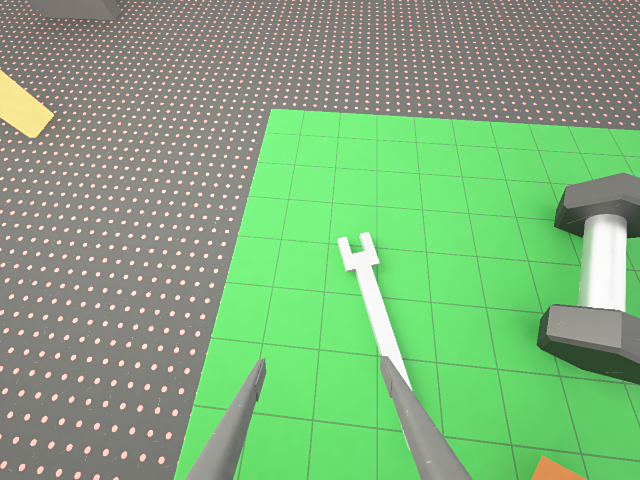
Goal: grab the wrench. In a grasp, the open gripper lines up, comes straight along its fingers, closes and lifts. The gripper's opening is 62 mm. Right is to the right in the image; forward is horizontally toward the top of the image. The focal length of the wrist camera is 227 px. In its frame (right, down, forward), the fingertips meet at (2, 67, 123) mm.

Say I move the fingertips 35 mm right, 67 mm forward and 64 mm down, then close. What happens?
The fingers miss it, and close on air.

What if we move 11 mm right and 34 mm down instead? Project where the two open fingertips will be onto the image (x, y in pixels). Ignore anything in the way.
(293, 359) and (384, 356)

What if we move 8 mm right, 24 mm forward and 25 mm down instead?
(289, 320) and (379, 318)

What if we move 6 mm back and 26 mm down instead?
(274, 370) and (371, 367)

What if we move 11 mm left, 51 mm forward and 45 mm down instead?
(270, 287) and (346, 285)

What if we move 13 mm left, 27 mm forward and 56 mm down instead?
(269, 319) and (345, 317)

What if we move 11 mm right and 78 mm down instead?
(299, 354) and (371, 352)

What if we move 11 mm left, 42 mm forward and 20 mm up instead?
(244, 279) and (359, 276)
